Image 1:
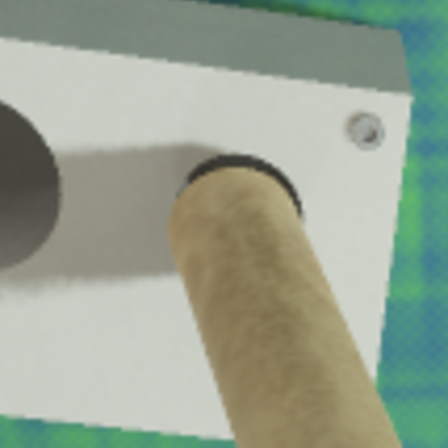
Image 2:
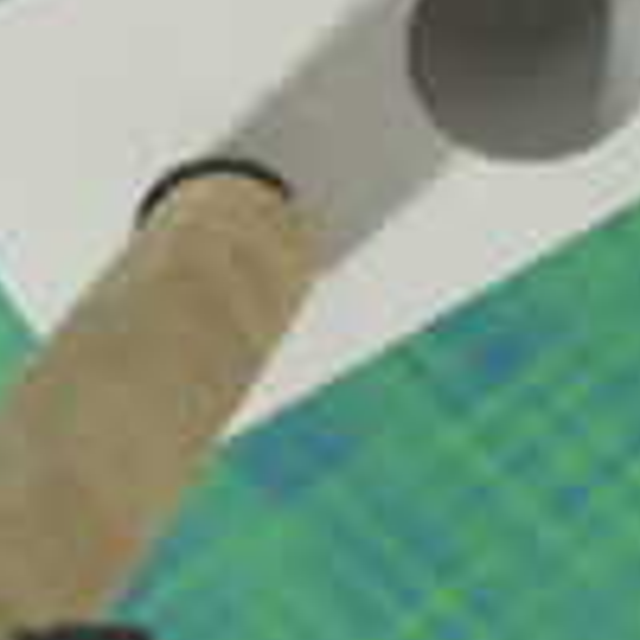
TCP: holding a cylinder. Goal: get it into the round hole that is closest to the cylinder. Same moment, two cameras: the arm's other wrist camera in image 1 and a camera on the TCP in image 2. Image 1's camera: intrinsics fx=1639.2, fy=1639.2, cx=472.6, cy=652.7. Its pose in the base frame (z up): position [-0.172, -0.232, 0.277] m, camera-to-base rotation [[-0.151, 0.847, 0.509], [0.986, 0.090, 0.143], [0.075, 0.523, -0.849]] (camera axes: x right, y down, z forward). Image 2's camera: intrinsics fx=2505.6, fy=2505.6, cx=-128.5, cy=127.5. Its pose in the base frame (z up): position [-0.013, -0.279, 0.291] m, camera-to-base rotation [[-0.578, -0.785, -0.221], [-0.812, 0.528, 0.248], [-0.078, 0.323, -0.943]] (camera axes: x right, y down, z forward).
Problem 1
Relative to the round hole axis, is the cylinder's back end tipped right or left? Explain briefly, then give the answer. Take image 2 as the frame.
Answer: Tip at (233, 252)
50 mm back along its center line: (83, 453)
If it were straight, that would be at (267, 473)
The difference has a component of 179.6 px left
At about 11.87 px/mm, that's 179.6 / 11.87 = 15.1 mm
Its back end leans asin(15.1 / 50) = 18° that way, so its tip points right
=> Left
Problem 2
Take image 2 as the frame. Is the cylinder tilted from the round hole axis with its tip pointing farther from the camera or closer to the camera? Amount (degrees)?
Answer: Farther, 3°
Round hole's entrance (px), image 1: (239, 218)
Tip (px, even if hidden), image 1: (230, 222)
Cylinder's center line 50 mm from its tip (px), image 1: (311, 430)
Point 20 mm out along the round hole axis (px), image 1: (232, 263)
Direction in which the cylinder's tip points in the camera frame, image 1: [-0.29, -0.67, 0.68]
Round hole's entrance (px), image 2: (219, 237)
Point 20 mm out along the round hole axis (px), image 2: (230, 312)
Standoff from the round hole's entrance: 4.4 mm
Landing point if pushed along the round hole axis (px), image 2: (230, 237)
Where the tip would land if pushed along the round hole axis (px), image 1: (232, 213)
